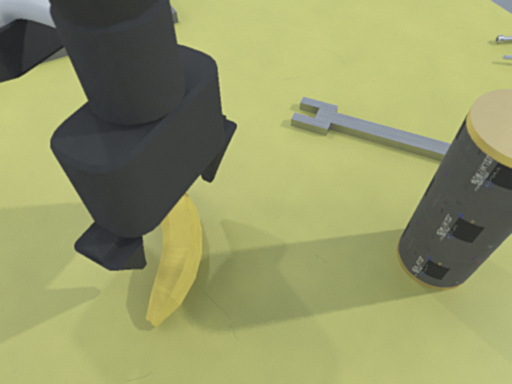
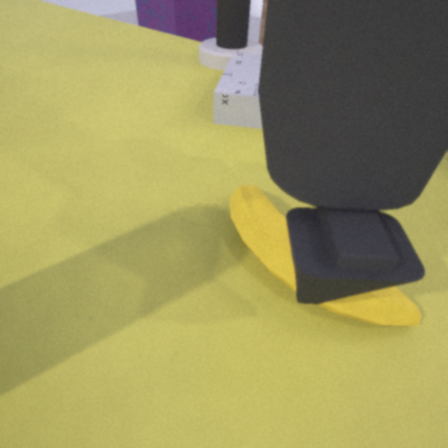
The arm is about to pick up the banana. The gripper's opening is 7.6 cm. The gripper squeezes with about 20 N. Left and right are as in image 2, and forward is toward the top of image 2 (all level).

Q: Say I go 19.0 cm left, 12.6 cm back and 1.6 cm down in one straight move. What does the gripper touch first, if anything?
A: The can
